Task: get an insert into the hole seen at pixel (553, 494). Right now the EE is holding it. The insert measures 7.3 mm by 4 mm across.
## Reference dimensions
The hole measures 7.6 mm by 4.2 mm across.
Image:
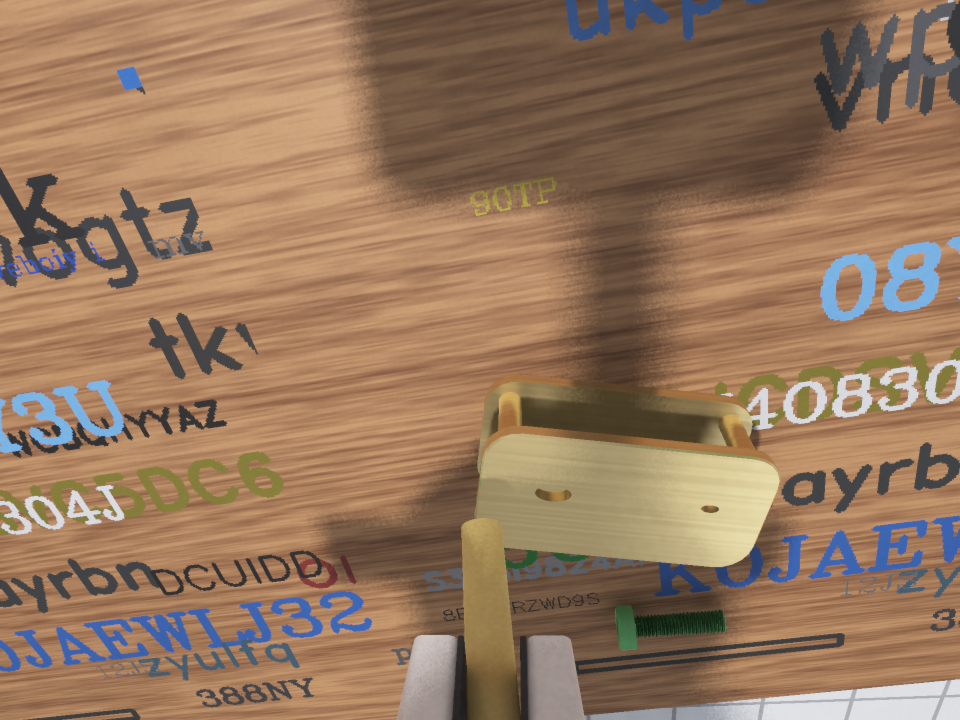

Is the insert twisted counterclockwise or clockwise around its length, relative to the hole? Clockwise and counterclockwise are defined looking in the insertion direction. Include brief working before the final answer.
Across its tip, its midline runs from [461, 527] to [501, 525]
Matched to the hole, that would run from [461, 525] to [501, 527]
So it's rolled about 8° counterclockwise
So: Counterclockwise
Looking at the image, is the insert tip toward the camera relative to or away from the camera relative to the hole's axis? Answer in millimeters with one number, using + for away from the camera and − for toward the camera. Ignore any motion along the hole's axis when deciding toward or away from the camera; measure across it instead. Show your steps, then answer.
Tip at [481, 526], hole at [553, 494]
Gap along the axis ≈ 16.3 mm
Pushed straight in, it lands at [484, 467]
Its miss has a component of 27.3 px toward the camera
Scale that way ≈ 3.76 px/mm
Offset = 27.3 / 3.76 = 7.3 mm
So: -7.3
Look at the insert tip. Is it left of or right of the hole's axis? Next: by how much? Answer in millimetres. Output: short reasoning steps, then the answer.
Tip at [481, 526], hole at [553, 494]
Gap along the axis ≈ 16.3 mm
Pushed straight in, it lands at [484, 467]
Its miss has a component of 68.5 px left
Scale that way ≈ 4.92 px/mm
Offset = 68.5 / 4.92 = 13.9 mm
So: Left, 13.9 mm
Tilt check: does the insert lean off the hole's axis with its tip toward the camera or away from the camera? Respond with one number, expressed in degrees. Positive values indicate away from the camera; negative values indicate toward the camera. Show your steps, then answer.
Tip at [481, 526]
30 mm back along its center line: [491, 675]
If it were straight, that would be at [475, 677]
The difference has a component of 1.6 px toward the camera
At about 4.32 px/mm, that's 1.6 / 4.32 = 0.4 mm
Its back end leans asin(0.4 / 30) = 1° that way, so its tip points away from the camera
So: 1
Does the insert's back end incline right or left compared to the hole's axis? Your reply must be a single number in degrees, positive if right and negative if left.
4
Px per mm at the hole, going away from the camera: 3.7
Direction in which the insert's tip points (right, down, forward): [-0.06, -0.50, 0.86]
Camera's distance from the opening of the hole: 14.5 cm
